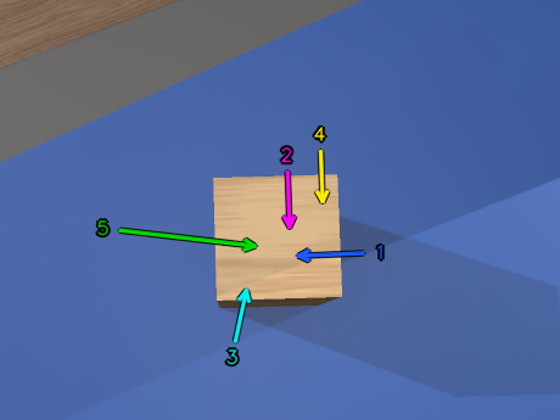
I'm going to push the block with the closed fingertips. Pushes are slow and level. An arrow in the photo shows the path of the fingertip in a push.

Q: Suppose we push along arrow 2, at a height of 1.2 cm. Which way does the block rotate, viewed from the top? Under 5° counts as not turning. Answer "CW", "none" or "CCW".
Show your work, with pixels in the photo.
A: The push goes from (287, 172) to (289, 226).
In the photo, it goes mostly down.
The center of mass is at (272, 248). Projected to the push's height, it's at (269, 255).
The push's line passes right of the center of mass.
Pushing down, right of the center of mass, turns it clockwise.
Answer: CW
